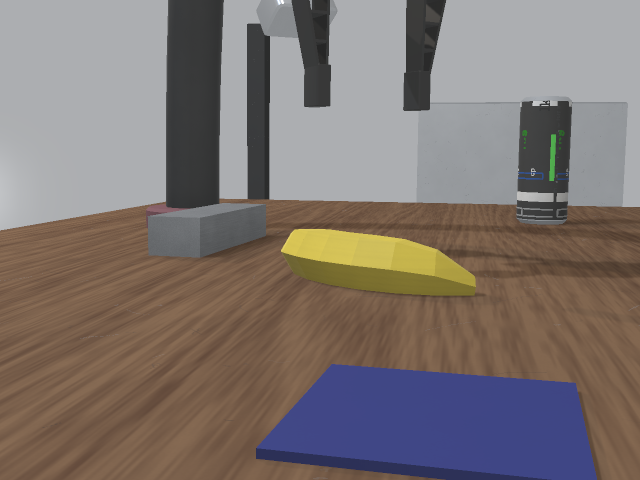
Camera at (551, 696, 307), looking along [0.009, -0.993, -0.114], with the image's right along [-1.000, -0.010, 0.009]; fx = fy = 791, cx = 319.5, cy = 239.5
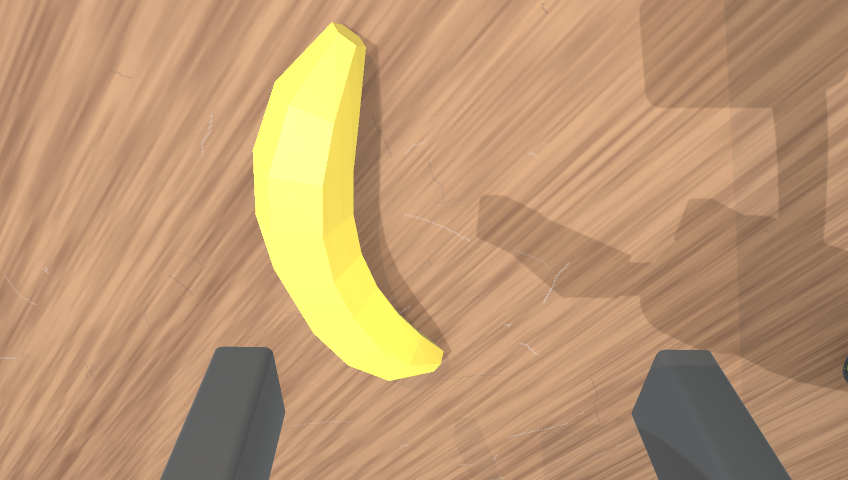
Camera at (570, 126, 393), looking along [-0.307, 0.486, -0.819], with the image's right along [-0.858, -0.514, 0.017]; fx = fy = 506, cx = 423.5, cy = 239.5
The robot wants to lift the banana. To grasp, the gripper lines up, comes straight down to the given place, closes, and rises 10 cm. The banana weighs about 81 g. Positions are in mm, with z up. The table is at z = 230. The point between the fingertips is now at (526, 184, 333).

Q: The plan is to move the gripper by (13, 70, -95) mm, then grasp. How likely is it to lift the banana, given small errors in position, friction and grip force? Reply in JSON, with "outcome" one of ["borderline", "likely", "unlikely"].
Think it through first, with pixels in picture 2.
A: Open fingertips: (235, 277) and (401, 279)
Their height above the table: 8 mm
Way in: clear.
The fingers overlap it by 21 mm from their tips.
Width at the pads: 39 mm
Once gripped, the pads press on it head-on.
Weight: about 81 g
Center of mass: (336, 255), 17 mm horizontally from the middle of where it's gripped
The pads can hold that.
Answer: {"outcome": "likely"}

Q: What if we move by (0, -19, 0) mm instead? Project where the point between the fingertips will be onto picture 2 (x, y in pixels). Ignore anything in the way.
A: (526, 316)

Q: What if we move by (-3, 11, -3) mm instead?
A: (441, 408)
